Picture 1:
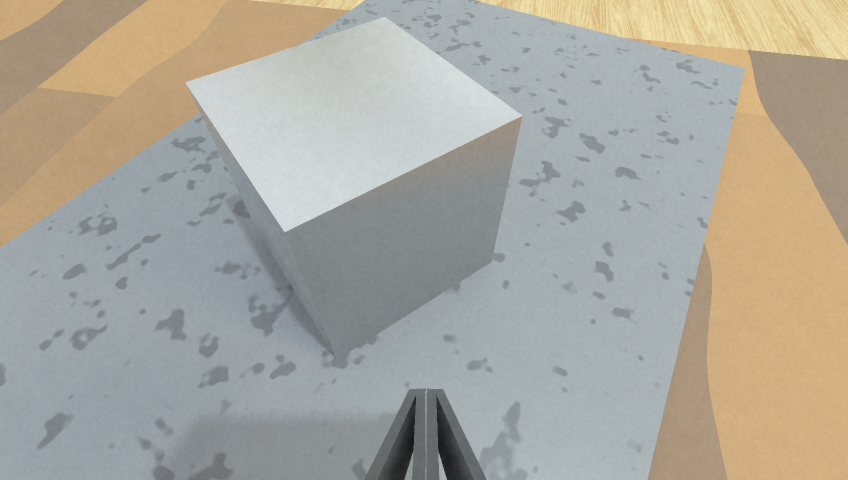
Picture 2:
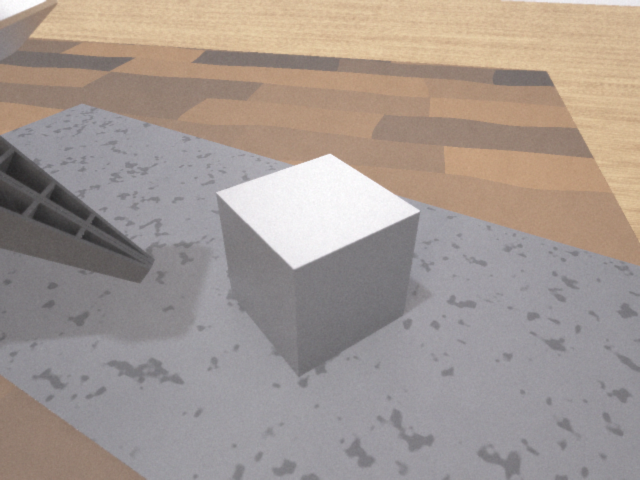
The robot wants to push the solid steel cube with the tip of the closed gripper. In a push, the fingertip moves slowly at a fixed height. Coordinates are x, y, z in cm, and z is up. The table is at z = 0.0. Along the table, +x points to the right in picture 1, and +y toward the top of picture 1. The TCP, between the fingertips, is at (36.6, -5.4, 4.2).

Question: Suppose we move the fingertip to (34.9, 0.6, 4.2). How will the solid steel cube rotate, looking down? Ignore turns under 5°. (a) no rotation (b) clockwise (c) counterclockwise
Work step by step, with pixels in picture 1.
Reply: The push goes from (426, 411) to (366, 193).
In picture 1, it goes mostly up.
The center of mass is at (361, 185). Projected to the push's height, it's at (357, 163).
The push's line passes through the center of mass.
Pushing up, through the center of mass, slides it with almost no turn.
Answer: a

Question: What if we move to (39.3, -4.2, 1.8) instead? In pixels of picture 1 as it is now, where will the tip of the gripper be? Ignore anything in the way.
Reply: (531, 391)

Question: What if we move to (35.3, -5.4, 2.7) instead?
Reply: (372, 431)
